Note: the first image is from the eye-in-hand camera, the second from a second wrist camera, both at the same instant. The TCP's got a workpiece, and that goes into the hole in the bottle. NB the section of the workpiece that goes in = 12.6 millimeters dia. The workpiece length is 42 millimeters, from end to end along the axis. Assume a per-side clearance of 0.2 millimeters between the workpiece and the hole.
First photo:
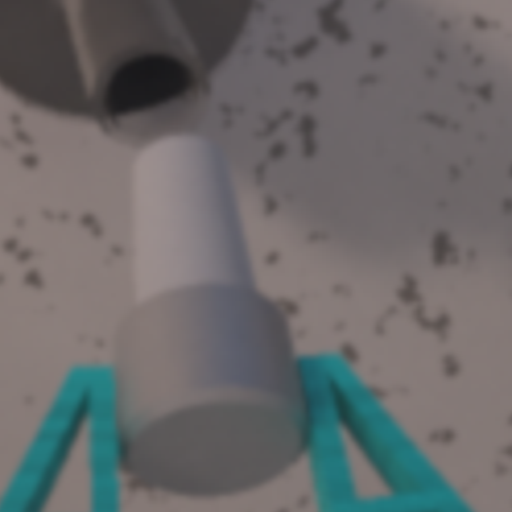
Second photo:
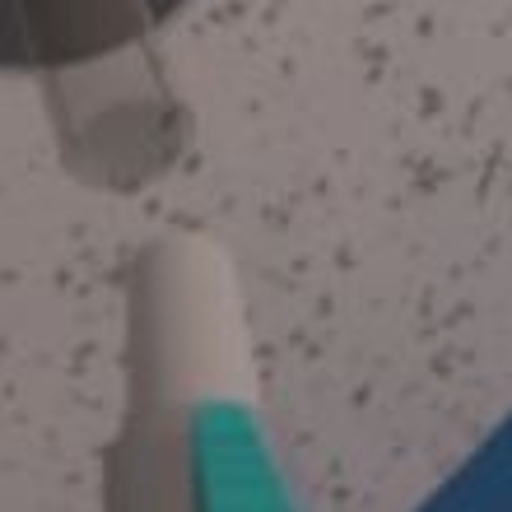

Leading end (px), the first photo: [181, 171]
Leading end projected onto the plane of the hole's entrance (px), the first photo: [151, 96]
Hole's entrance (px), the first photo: [151, 96]
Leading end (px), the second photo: [178, 274]
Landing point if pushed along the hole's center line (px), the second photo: [129, 142]
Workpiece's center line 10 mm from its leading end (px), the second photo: [186, 336]
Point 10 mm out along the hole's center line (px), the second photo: [149, 198]
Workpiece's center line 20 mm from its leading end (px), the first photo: [195, 288]
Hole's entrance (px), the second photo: [128, 142]
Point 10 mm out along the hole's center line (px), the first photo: [164, 128]
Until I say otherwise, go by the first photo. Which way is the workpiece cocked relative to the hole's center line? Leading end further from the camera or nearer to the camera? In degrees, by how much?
9.1° nearer
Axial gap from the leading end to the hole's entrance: 22.1 mm
